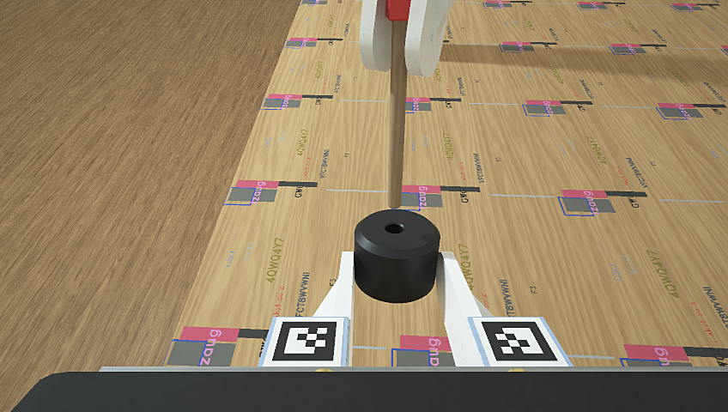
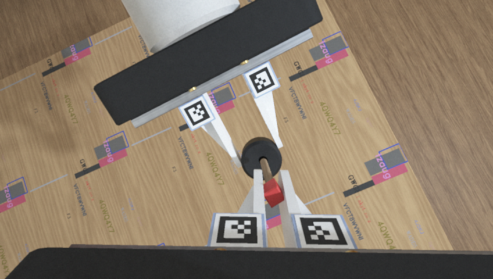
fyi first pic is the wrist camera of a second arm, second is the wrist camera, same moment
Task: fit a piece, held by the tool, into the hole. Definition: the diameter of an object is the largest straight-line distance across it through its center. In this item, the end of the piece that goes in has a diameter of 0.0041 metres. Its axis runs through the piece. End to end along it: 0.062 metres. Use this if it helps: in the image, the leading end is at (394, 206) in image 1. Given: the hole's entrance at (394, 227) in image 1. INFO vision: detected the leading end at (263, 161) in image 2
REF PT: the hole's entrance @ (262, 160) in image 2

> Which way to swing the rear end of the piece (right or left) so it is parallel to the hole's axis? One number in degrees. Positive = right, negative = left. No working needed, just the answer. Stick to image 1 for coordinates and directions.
+1
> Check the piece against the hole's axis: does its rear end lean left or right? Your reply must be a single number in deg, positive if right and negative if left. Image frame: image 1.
-1
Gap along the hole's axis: 8.2 mm
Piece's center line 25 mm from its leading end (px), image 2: (266, 172)
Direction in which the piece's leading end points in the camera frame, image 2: [-0.01, -0.15, 0.99]
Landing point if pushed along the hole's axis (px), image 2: (262, 158)
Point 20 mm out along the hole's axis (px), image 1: (397, 167)
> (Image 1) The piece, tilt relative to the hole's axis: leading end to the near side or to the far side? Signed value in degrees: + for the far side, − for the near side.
0
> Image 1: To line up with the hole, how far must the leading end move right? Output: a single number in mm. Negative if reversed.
+0.4
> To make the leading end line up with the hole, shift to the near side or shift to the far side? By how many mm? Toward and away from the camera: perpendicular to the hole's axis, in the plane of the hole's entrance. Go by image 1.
1.3 mm to the far side
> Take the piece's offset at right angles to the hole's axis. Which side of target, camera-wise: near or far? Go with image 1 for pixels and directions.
Near.
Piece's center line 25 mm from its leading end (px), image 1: (397, 122)
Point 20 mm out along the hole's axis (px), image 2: (264, 168)
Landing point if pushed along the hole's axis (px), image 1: (392, 230)
